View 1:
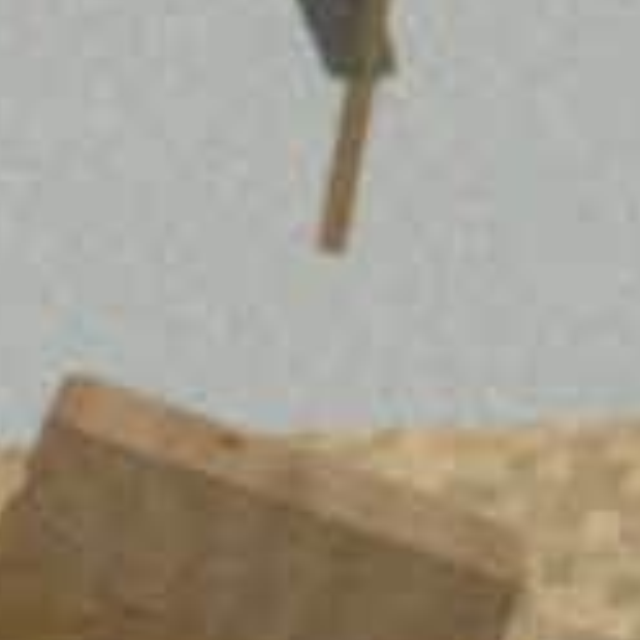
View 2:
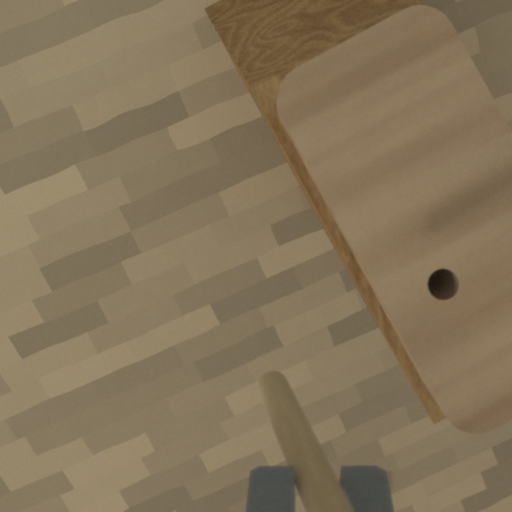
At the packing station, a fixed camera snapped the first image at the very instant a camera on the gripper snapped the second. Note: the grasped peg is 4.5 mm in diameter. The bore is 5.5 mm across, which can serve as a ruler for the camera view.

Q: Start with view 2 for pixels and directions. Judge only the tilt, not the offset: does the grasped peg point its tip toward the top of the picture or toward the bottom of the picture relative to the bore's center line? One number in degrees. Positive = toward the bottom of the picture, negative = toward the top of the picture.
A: -5.7
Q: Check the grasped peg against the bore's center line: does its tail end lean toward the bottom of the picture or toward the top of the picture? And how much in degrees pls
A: down, 5.7 deg
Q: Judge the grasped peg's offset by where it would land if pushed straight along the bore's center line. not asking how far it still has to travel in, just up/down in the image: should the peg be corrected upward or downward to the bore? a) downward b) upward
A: b
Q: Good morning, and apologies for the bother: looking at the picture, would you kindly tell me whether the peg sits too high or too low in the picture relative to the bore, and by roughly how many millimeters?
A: Too low, by 10 mm
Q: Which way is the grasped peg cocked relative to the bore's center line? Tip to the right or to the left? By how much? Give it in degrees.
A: left, 9.7 deg
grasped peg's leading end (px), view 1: x=330, y=250
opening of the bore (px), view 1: x=230, y=441
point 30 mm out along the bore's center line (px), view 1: x=300, y=250
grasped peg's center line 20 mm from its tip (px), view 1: x=353, y=124
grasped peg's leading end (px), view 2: x=272, y=386
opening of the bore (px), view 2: x=443, y=284
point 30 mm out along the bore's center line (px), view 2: x=485, y=317
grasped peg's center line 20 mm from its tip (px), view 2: x=300, y=447
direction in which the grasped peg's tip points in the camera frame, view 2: [-0.18, -0.05, 0.98]
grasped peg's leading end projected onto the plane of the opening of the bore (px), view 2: x=273, y=344
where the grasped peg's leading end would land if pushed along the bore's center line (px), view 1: x=272, y=409
